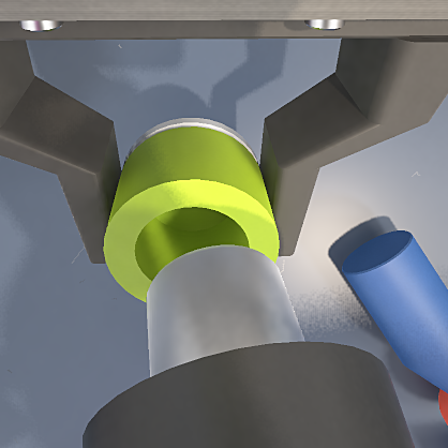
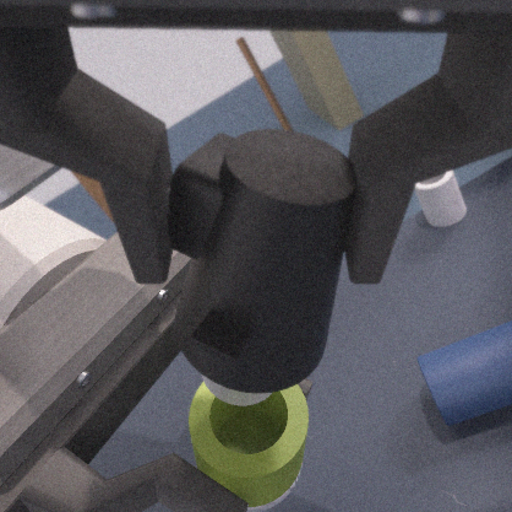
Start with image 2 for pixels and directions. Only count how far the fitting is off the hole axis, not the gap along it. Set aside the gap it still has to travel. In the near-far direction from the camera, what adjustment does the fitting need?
Move it nearer the camera.

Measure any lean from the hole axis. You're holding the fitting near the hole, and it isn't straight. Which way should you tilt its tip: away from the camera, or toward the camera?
away

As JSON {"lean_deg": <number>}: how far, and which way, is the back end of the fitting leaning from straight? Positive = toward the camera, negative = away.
{"lean_deg": -2}

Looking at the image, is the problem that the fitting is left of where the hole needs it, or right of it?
It's left of it.

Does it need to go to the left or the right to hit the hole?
right

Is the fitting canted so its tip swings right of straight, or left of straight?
Left

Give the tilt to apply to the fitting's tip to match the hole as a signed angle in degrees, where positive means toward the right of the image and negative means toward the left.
+10°

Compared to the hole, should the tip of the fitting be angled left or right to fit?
Right.
